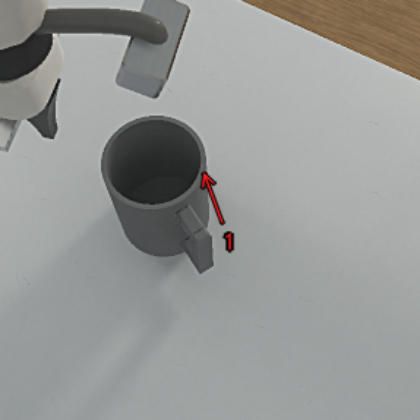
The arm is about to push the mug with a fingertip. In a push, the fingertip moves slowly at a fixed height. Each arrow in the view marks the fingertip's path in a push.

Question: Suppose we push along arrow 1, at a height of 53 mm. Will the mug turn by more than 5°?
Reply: Yes

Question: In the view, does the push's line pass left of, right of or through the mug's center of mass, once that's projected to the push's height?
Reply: Right of it

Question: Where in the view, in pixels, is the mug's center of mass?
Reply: [165, 199]

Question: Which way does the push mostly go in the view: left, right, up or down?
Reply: up

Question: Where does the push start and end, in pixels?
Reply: From [222, 222] to [204, 174]
